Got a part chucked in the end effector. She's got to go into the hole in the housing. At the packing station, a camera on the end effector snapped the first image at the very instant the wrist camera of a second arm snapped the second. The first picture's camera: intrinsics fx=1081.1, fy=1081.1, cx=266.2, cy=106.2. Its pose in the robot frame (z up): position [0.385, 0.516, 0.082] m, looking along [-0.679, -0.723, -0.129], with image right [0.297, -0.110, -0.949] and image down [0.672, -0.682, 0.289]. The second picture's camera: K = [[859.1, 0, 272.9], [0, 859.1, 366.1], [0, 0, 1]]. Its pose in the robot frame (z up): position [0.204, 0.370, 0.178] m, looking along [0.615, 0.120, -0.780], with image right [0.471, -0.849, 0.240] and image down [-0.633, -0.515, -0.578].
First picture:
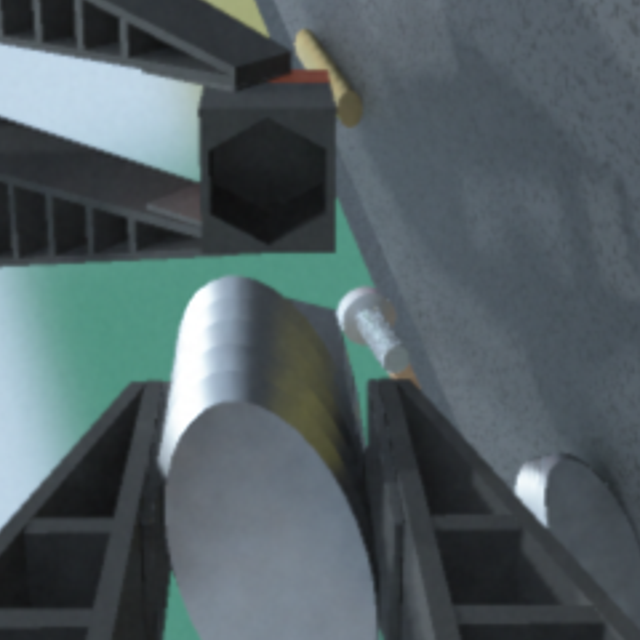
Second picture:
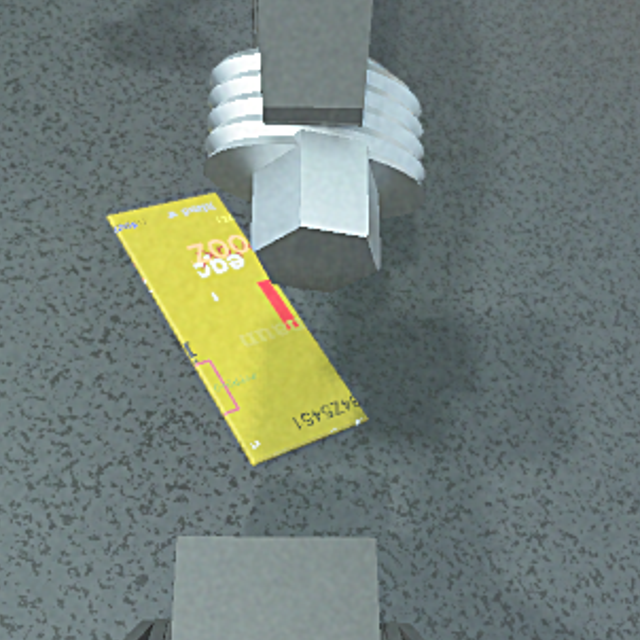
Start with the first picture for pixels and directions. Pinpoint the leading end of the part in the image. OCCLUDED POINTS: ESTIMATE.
(270, 363)
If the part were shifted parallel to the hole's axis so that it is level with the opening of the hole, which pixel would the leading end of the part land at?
(269, 218)
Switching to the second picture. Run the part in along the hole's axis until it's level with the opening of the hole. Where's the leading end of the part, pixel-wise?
(321, 556)
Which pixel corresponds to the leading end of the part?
(316, 261)
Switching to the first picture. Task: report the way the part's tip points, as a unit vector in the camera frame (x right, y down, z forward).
[0.00, -0.29, 0.96]
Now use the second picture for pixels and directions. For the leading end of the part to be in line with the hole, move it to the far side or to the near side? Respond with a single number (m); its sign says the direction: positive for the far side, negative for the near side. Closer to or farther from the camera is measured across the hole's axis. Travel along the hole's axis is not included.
-0.0004
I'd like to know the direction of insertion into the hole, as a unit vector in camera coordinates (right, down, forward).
[-0.01, 0.91, -0.42]
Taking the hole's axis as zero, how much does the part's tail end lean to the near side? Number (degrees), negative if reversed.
0
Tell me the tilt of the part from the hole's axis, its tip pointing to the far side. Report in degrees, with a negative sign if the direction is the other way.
0
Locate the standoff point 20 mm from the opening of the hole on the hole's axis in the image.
(276, 429)
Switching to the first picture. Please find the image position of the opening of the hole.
(267, 182)
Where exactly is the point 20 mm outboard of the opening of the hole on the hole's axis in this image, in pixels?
(268, 225)
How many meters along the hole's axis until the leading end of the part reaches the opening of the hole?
0.0513 m
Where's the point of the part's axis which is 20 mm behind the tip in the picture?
(271, 453)
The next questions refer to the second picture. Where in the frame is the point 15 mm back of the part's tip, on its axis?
(317, 190)
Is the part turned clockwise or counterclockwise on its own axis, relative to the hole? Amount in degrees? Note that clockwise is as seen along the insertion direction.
counterclockwise, 14°
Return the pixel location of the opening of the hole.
(275, 556)
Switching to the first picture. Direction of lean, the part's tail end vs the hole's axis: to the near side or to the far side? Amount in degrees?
far side, 1°
